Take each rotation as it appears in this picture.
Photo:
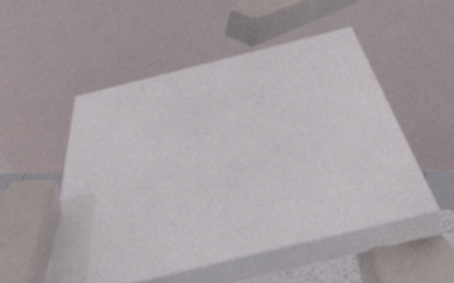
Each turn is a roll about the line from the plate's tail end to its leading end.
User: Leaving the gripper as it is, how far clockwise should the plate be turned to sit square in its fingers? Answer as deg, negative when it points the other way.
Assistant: 14.4
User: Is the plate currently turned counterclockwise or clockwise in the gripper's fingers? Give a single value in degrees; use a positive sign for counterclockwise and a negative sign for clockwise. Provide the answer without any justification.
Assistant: 14.4
